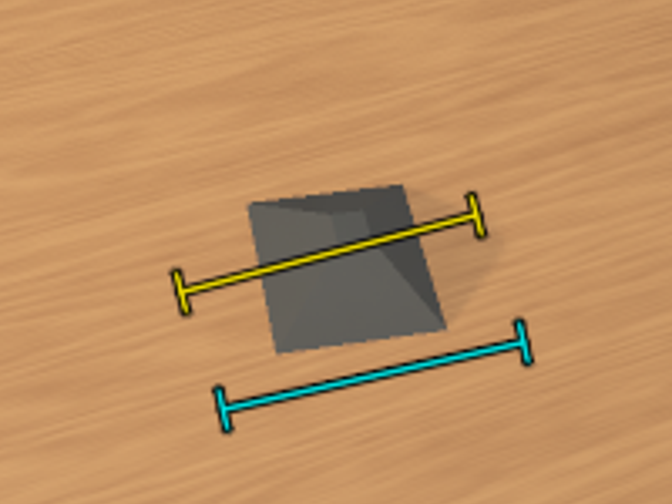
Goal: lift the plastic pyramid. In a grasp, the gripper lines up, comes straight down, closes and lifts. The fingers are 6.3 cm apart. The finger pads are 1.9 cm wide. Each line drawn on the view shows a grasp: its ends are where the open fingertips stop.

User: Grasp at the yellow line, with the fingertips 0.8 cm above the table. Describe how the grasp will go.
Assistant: It slips out of the fingers as they lift.
